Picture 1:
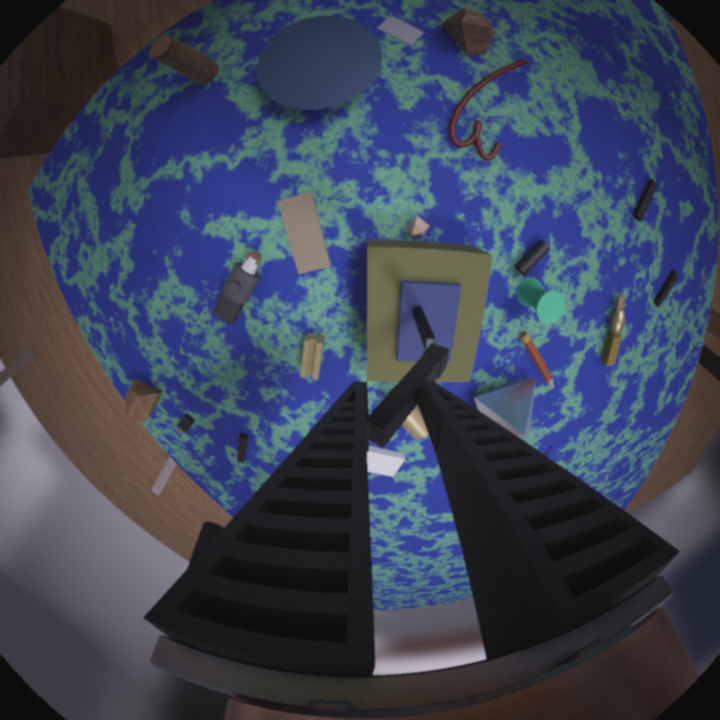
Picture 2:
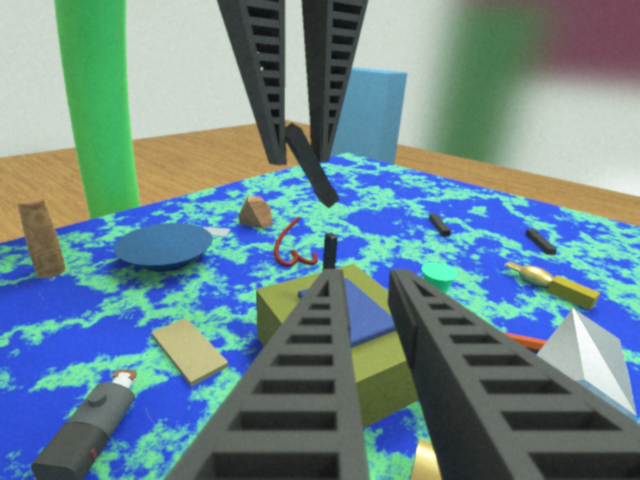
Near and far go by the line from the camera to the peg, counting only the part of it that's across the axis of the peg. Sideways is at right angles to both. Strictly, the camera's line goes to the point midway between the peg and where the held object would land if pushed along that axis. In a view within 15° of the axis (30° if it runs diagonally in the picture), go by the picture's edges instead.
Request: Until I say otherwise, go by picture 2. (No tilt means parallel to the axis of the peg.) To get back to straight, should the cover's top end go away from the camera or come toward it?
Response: Away
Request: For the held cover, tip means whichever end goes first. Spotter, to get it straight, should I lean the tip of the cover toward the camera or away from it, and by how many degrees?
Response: Toward the camera, 26°
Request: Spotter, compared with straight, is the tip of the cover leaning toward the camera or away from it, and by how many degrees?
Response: Away from the camera, 26°
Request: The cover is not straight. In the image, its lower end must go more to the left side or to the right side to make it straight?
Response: left
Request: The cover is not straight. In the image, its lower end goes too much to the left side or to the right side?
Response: right
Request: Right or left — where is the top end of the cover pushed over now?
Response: It is pushed over to the left.
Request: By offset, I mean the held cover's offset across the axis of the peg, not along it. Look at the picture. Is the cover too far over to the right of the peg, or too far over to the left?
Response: left
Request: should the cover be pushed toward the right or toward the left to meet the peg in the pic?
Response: toward the right
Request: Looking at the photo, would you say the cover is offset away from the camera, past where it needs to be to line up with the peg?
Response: Yes
